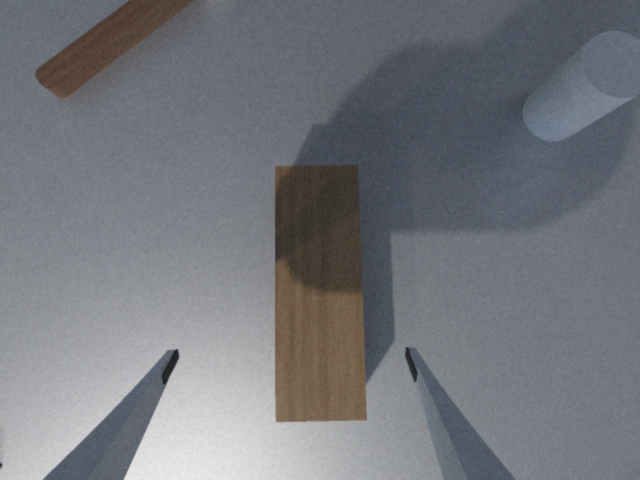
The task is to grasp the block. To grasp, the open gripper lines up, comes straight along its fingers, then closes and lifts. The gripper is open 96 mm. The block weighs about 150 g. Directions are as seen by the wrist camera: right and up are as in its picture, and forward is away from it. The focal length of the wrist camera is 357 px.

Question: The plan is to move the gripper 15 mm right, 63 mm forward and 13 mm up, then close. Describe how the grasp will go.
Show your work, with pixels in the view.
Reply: Open fingertips: (245, 297) and (405, 296)
Their height above the table: 12 mm
Way in: clear.
The fingers overlap it by 33 mm from their tips.
Width at the pads: 45 mm
Once gripped, the pads press on it head-on.
Weight: about 150 g
Center of mass: (318, 287)
The pads can hold that.
Answer: It's held firmly, and lifts cleanly.

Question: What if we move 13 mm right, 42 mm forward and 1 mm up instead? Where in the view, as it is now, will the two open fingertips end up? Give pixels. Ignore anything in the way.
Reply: (232, 326) and (410, 324)

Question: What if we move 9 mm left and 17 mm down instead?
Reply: (158, 392) and (384, 390)
